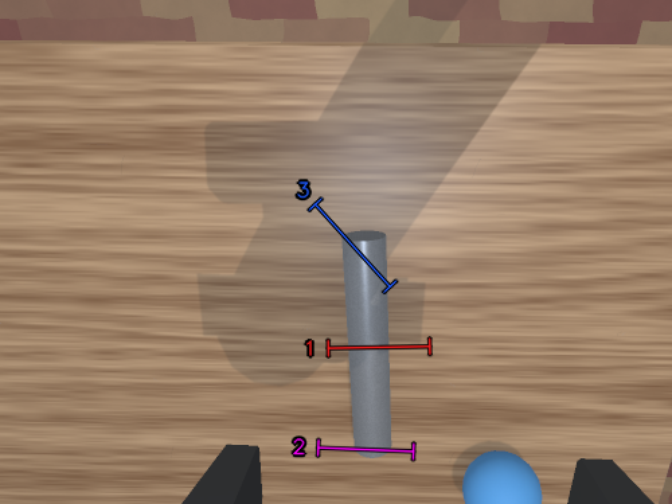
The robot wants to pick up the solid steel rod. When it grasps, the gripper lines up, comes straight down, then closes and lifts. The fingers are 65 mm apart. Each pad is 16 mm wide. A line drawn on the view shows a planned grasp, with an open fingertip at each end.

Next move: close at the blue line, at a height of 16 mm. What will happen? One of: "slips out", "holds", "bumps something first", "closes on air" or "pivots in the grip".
bumps something first
